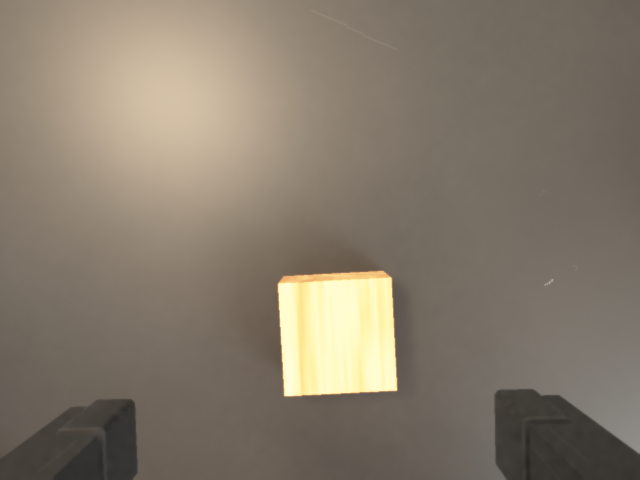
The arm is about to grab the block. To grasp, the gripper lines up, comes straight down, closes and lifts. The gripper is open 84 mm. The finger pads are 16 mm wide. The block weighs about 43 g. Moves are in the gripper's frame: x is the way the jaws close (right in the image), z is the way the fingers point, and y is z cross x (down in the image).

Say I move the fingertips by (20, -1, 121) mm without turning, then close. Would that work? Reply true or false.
true

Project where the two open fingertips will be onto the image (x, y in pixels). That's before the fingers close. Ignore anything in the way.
(270, 327) and (452, 322)

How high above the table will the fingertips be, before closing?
12 mm

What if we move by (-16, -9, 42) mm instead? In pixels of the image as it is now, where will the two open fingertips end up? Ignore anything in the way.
(131, 355) and (400, 348)
